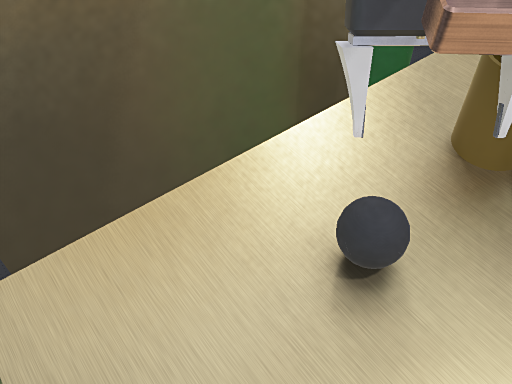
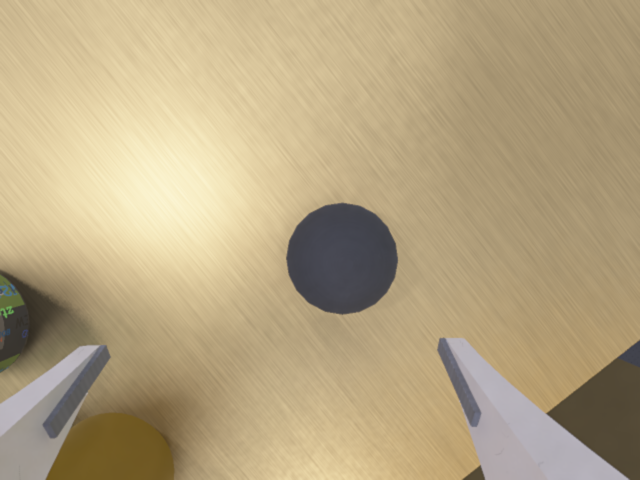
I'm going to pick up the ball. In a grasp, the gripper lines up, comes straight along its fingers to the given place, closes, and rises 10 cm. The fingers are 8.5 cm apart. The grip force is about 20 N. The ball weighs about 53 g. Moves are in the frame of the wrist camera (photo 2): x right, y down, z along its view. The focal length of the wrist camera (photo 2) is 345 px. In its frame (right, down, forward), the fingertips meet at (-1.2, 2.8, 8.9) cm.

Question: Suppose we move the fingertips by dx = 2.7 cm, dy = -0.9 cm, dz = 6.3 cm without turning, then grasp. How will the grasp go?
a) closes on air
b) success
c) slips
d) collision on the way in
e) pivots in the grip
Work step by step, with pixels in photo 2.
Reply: Open fingertips: (259, 284) and (451, 281)
Their height above the table: 4.9 cm
Way in: clear.
The fingers overlap it by 0.4 cm from their tips.
They meet a corner or a slope.
That's too steep for friction to hold.
Answer: c

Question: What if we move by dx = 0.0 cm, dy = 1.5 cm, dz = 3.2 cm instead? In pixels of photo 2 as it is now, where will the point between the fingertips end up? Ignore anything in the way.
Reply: (287, 360)

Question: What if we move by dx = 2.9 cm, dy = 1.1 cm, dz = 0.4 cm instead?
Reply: (385, 383)
